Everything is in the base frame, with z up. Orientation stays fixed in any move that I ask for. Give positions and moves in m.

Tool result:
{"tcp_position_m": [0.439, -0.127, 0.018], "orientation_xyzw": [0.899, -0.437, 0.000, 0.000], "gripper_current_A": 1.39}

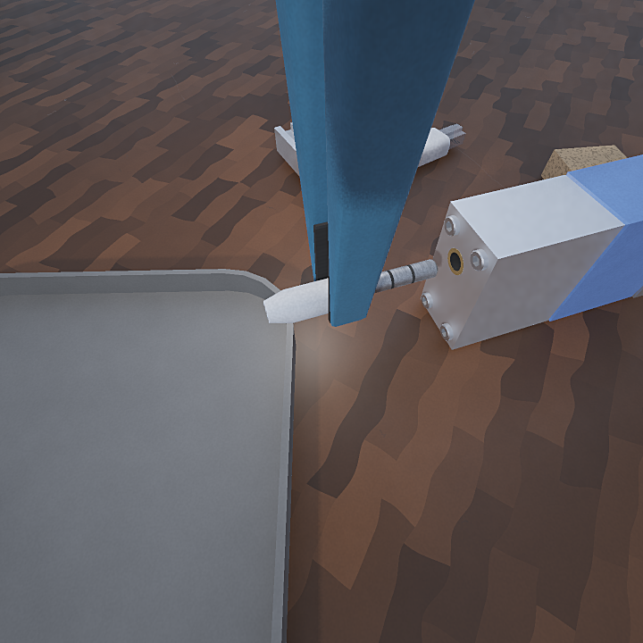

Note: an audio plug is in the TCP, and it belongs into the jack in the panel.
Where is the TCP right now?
[0.439, -0.127, 0.018]
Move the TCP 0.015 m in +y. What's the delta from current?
[0.000, 0.015, 0.000]
